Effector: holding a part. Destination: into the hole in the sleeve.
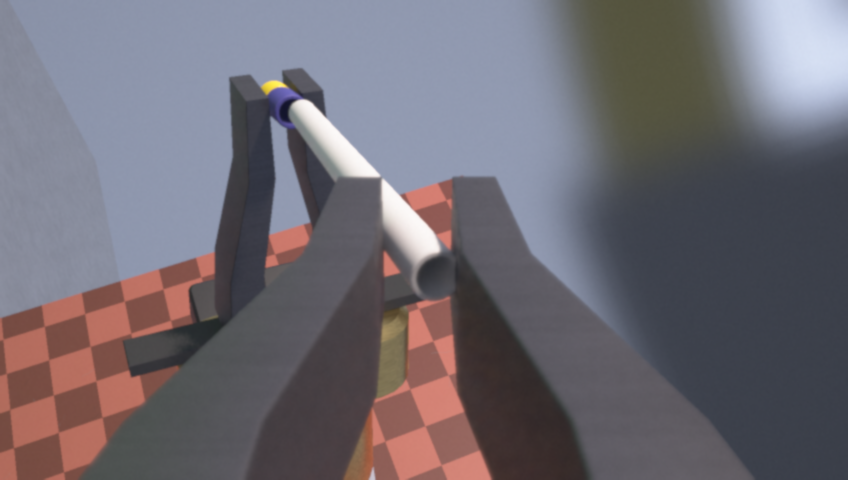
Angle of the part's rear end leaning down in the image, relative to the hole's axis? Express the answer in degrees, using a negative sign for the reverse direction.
-4
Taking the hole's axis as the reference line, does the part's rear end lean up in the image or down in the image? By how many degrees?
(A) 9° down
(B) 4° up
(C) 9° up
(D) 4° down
B
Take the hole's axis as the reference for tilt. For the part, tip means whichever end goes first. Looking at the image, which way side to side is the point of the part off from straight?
Right
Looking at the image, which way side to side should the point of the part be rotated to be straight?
Left
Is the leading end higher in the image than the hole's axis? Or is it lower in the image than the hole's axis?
higher
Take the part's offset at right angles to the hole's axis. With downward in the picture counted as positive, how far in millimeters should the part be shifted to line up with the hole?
+1 mm
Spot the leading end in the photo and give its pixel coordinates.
(302, 113)
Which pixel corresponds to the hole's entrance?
(292, 112)
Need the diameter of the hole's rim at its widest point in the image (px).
27 px
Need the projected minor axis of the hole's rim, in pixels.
26 px
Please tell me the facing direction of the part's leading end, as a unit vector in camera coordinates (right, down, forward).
[-0.30, -0.33, 0.90]
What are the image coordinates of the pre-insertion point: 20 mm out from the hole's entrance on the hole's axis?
(311, 127)
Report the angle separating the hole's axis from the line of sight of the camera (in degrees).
20°
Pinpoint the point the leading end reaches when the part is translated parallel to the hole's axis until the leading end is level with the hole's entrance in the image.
(296, 108)
